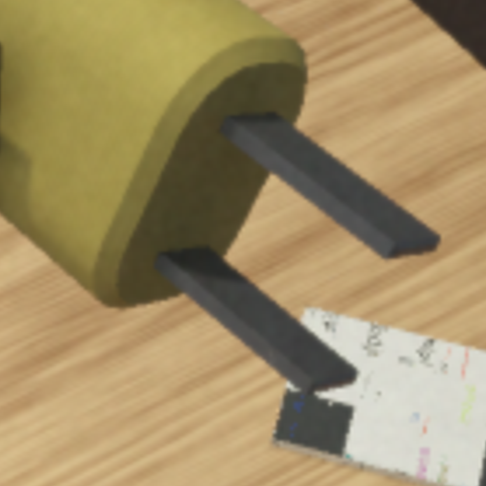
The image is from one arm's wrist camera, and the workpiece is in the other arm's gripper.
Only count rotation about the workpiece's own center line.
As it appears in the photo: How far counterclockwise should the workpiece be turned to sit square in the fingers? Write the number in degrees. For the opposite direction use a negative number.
+25
